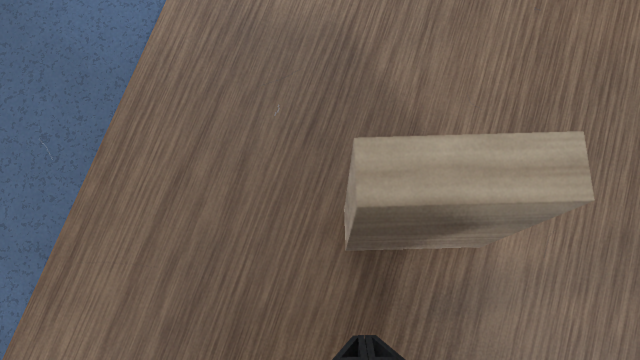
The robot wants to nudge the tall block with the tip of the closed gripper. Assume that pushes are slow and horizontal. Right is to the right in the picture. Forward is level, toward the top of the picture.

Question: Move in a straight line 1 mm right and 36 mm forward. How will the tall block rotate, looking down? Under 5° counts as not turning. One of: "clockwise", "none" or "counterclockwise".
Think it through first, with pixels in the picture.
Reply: The push goes from (364, 345) to (364, 226).
In the picture, it goes mostly up.
The center of mass is at (433, 206). Projected to the push's height, it's at (418, 221).
The push's line passes left of the center of mass.
Pushing up, left of the center of mass, turns it clockwise.
Answer: clockwise
